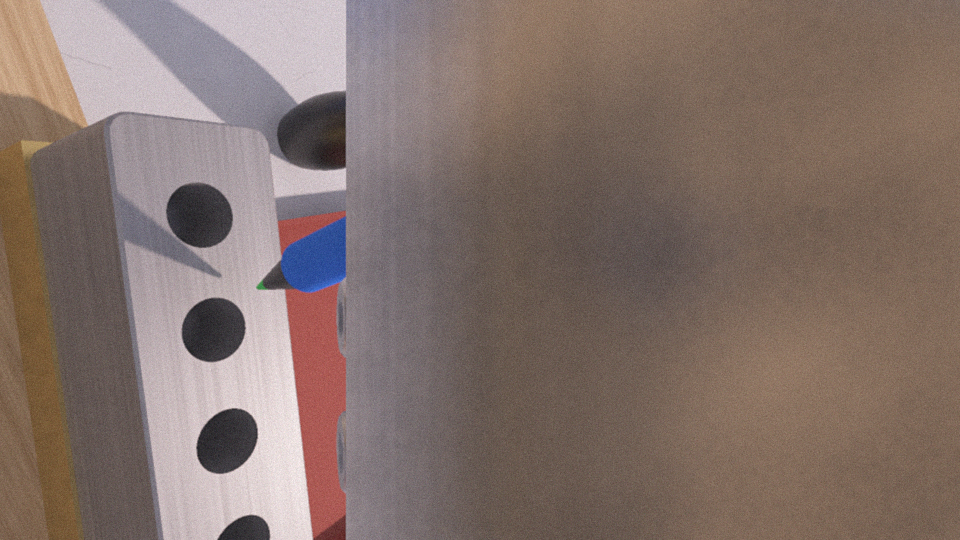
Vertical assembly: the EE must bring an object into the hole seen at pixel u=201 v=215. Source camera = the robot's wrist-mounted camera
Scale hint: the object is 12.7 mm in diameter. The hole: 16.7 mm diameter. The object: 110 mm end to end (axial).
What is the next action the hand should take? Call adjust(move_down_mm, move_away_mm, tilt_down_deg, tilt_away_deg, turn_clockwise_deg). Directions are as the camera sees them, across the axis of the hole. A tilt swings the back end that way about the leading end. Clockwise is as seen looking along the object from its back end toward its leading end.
adjust(-19.9, -9.6, 12, 3, 0)
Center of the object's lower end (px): [258, 287]
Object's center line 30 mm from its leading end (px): [321, 259]
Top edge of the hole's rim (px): [197, 182]
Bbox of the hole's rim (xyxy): [166, 182, 232, 247]
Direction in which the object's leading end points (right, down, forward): [-0.75, 0.23, 0.62]
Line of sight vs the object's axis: 29.6°
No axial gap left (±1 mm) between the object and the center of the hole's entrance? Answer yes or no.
No
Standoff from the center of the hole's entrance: 6 mm
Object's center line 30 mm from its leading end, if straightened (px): [331, 286]
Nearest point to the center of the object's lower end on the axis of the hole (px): [213, 213]
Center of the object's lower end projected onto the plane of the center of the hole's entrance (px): [246, 287]
